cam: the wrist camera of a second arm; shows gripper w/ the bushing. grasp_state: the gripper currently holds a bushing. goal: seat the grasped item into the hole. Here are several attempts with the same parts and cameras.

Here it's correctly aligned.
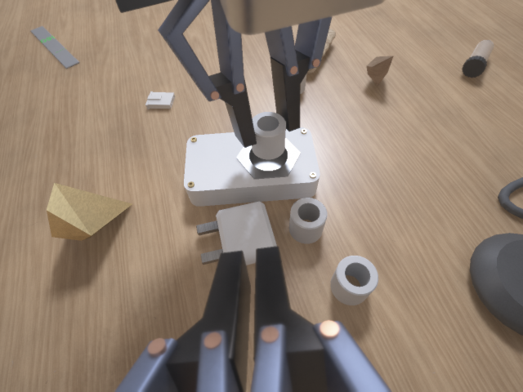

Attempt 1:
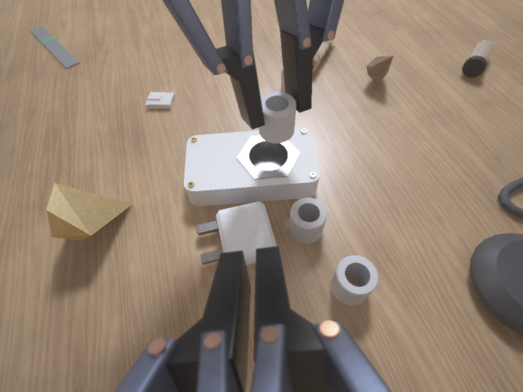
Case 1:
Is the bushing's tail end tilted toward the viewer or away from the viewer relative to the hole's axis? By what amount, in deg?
0°

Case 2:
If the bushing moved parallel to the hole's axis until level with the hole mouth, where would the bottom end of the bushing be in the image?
(276, 155)

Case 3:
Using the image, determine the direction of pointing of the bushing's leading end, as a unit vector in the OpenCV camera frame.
[0.03, 0.54, 0.84]

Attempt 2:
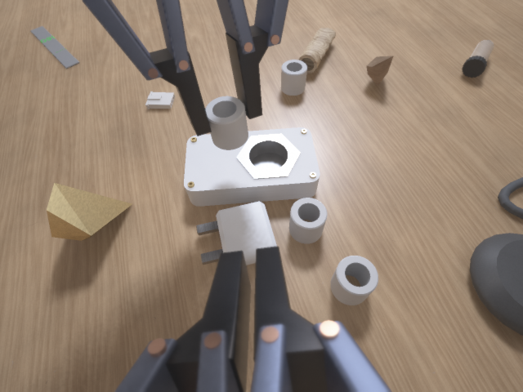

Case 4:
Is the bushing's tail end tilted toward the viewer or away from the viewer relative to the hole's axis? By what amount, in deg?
1° toward

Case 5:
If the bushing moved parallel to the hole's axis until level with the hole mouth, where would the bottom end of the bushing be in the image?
(235, 165)

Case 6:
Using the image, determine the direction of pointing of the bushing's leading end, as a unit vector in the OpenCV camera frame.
[0.06, 0.52, 0.85]

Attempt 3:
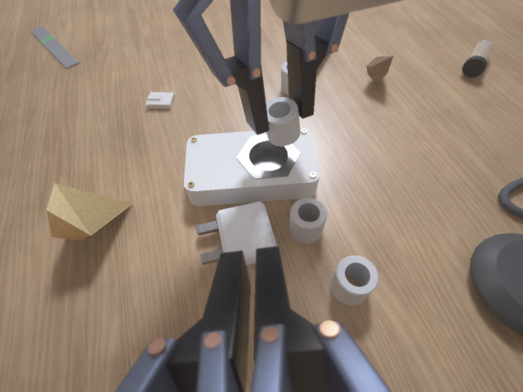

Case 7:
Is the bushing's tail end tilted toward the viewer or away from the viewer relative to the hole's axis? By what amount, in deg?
4° toward

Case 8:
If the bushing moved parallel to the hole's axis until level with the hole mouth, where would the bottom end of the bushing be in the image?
(283, 148)

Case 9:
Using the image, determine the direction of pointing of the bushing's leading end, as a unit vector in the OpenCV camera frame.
[0.18, 0.48, 0.86]

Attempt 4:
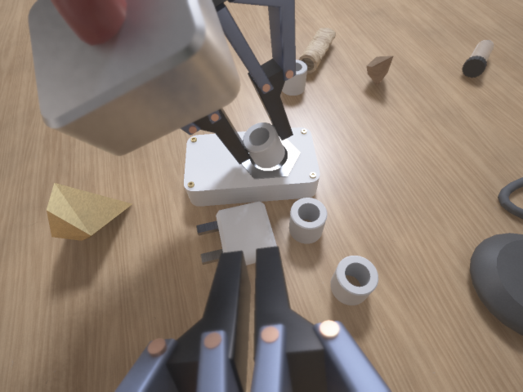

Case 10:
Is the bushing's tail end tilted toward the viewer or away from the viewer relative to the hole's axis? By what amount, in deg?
8° toward

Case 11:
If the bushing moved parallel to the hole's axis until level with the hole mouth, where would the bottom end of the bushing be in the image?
(269, 157)

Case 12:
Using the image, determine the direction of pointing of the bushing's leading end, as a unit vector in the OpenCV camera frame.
[0.31, 0.39, 0.87]

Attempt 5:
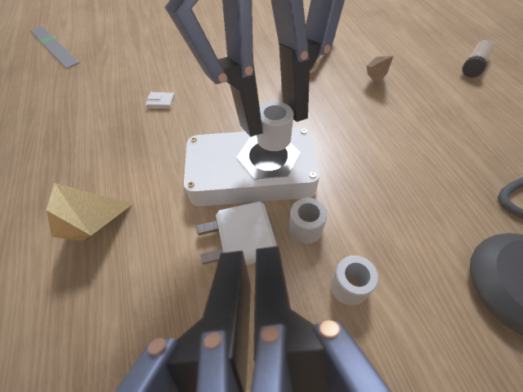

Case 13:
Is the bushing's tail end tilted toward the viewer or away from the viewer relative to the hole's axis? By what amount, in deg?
2° away

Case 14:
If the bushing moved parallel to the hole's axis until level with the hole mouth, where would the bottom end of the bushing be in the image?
(273, 155)

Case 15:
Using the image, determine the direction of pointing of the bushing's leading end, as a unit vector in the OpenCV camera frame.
[0.01, 0.57, 0.82]

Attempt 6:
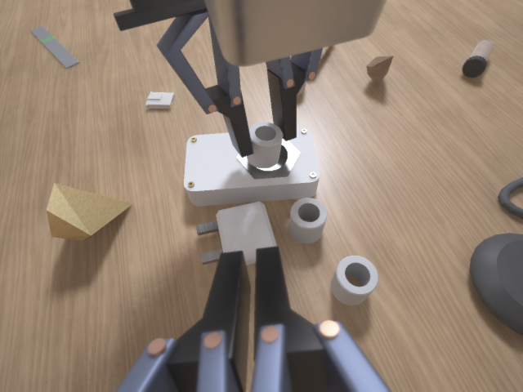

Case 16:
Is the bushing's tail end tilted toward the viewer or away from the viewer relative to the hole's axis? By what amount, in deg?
3° away

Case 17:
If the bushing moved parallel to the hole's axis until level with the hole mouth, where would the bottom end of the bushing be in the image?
(262, 158)

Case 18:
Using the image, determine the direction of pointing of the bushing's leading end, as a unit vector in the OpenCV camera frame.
[-0.08, 0.57, 0.81]

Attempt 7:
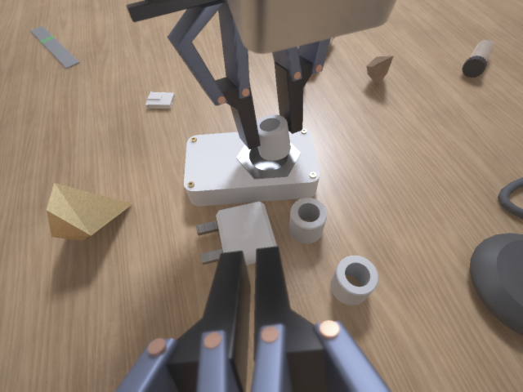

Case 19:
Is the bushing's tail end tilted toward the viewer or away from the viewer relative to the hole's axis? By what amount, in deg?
7° away

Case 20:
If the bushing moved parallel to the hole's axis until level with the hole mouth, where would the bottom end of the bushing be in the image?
(274, 152)

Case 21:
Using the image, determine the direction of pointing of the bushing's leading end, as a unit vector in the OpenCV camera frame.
[0.19, 0.62, 0.76]
